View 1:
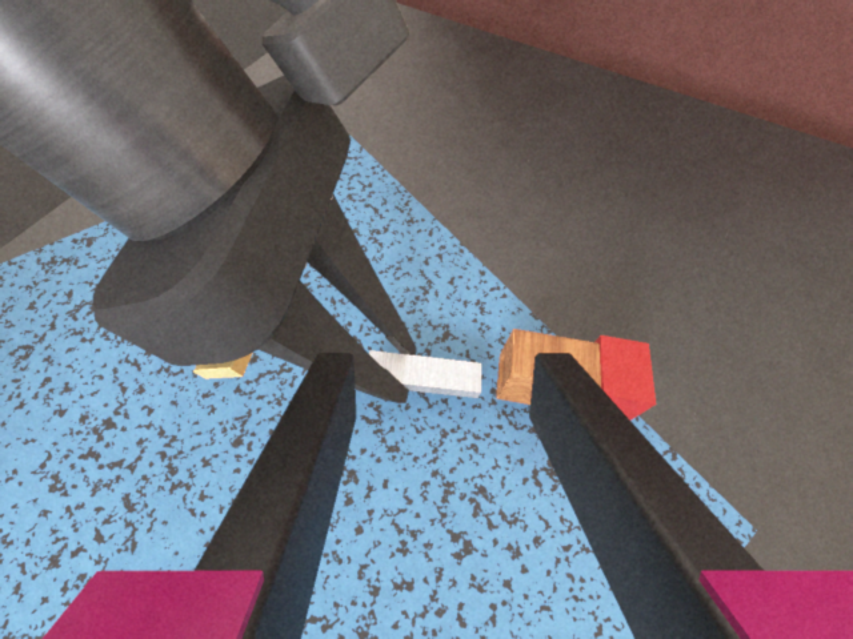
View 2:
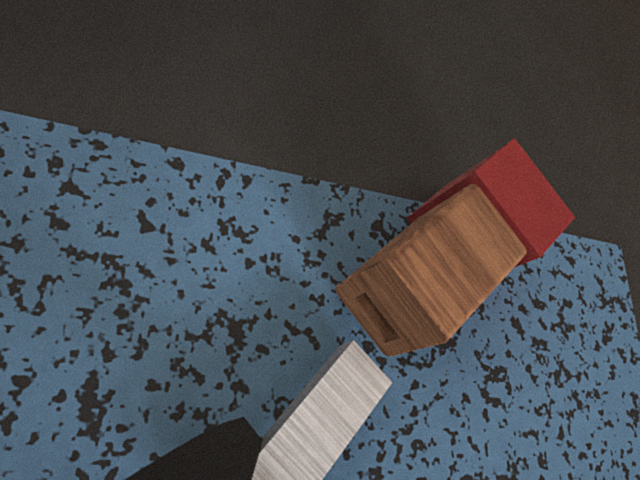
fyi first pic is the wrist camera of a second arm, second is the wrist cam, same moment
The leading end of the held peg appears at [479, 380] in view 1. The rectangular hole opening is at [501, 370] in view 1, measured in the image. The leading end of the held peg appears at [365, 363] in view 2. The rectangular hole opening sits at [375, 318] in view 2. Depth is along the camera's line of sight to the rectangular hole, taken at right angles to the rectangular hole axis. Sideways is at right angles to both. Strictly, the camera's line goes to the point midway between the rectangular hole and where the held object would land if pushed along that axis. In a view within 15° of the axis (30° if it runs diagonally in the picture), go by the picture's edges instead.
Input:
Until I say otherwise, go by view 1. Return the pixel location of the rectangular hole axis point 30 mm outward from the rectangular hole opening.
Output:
[452, 361]

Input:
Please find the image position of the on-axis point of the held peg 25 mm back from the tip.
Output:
[437, 376]

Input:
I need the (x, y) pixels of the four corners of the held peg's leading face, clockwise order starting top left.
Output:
[481, 363], [481, 392], [477, 398], [477, 369]

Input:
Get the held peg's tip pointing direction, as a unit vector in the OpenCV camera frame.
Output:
[0.99, 0.12, 0.06]

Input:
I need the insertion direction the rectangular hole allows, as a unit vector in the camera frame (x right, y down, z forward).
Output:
[0.98, 0.17, -0.04]

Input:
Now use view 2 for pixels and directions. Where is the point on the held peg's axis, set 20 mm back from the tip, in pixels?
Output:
[328, 410]

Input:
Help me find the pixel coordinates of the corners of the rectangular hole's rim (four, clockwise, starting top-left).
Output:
[351, 299], [365, 292], [400, 338], [385, 342]

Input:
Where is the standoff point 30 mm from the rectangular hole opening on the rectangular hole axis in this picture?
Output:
[312, 377]

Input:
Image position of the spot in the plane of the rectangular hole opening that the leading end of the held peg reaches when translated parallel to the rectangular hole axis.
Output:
[389, 339]

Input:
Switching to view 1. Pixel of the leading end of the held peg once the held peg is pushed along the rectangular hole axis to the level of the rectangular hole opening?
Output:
[500, 384]

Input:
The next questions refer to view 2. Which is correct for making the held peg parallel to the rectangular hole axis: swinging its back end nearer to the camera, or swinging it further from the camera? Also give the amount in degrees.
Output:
2° further

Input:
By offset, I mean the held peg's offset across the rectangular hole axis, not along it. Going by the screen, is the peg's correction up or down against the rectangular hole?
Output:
The correction is up on the screen.

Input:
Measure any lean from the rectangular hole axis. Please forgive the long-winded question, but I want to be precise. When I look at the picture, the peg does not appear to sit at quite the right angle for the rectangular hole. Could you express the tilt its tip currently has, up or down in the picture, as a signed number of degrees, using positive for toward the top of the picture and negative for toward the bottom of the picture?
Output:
+6°

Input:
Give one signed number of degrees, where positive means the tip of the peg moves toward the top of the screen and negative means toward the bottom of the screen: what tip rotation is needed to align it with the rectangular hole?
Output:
-6
